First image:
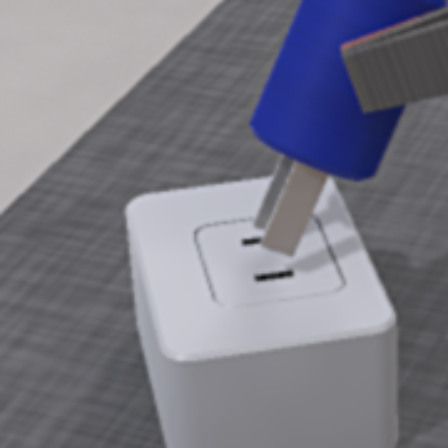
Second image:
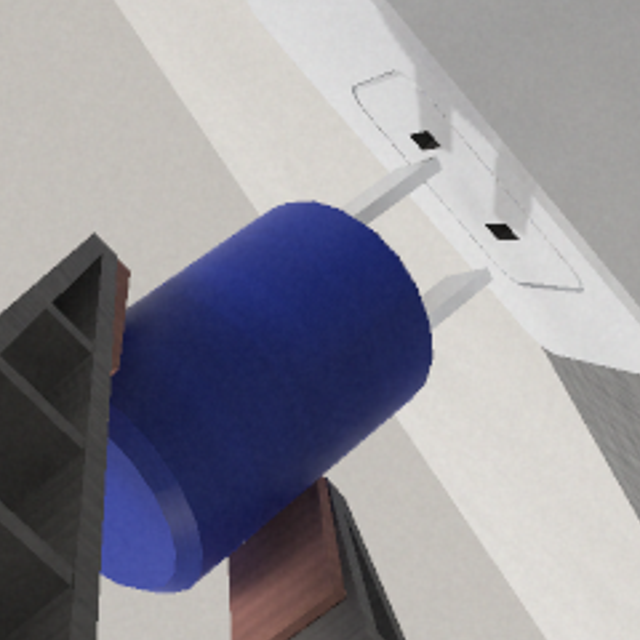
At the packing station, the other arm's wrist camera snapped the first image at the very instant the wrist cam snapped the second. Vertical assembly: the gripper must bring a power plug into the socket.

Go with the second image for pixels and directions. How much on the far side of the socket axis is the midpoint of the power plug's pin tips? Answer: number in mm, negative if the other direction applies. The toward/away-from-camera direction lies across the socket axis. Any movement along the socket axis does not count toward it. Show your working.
The second image: tip at (446, 222), socket at (463, 187)
The first image: tip at (271, 242), socket at (267, 257)
Let g be the gap along the axis, d the offset away from the second image's camera, and s the offset downward in the second image
s ≈ 1.4 mm
In the second image it looks 3.8 mm out along the axis: 0.97 g + 0.24 d = 3.8
In the first image it looks 0.9 mm across the axis (right is positive): -0.93 d + 0.36 s = 0.9
Solving: g = 4.0 mm, d = -0.4 mm
Answer: -0.4

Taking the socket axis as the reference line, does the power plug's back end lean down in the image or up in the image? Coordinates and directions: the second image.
Up

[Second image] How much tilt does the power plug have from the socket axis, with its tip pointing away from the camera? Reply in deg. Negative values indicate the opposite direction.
31

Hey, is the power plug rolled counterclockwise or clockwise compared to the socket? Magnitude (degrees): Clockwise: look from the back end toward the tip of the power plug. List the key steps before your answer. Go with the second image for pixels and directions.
Across its tip, its midline runs from (417, 160) to (474, 282)
Matched to the socket, that would run from (411, 163) to (479, 280)
So it's rolled about 7° clockwise
Answer: Clockwise, 7 deg
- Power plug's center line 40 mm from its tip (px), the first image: (360, 36)
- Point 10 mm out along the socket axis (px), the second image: (395, 254)
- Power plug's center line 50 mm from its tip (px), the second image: (106, 484)
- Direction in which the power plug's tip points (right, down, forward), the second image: [0.66, -0.57, 0.49]
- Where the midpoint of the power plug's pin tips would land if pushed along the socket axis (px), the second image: (473, 195)
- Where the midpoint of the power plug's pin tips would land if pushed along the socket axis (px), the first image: (272, 260)

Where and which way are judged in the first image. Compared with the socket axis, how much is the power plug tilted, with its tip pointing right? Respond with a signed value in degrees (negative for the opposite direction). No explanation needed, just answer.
-26
